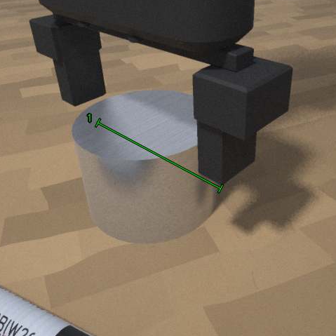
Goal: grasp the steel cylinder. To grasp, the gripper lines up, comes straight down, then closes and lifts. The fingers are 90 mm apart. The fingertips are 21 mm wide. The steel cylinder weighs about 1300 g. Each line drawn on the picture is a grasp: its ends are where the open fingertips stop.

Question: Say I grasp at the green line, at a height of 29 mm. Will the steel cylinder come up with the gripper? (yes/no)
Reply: yes
